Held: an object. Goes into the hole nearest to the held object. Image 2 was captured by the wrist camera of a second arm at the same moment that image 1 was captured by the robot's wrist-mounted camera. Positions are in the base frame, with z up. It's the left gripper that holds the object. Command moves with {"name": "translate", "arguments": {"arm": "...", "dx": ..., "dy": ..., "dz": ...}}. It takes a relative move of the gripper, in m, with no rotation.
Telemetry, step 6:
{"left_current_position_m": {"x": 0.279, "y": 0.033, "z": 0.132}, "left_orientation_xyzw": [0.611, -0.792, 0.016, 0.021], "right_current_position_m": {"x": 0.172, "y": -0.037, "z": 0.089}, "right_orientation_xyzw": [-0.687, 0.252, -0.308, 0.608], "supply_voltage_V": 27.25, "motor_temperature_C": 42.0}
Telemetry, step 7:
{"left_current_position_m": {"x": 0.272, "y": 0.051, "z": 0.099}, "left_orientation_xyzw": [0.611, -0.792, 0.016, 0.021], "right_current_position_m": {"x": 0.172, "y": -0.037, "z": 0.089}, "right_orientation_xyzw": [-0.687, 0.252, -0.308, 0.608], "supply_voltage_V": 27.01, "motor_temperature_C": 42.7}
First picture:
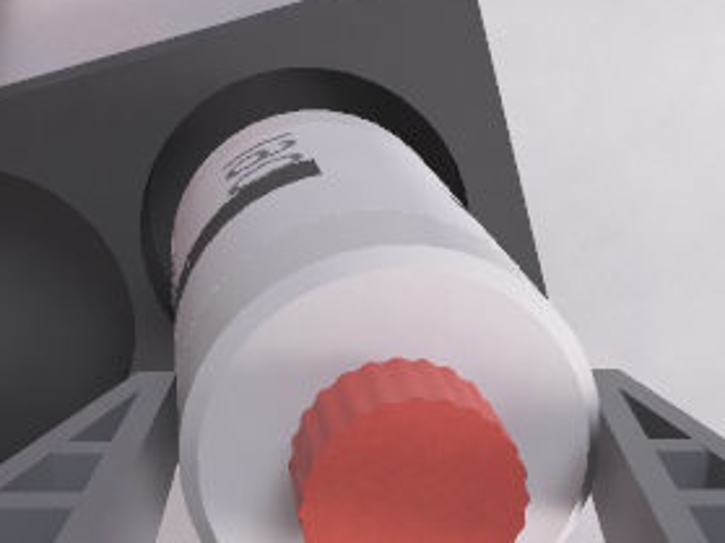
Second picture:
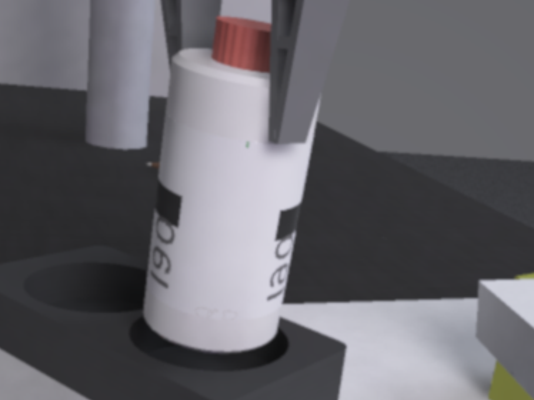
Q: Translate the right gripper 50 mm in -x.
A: {"name": "translate", "arguments": {"arm": "right", "dx": -0.050, "dy": 0.000, "dz": 0.000}}
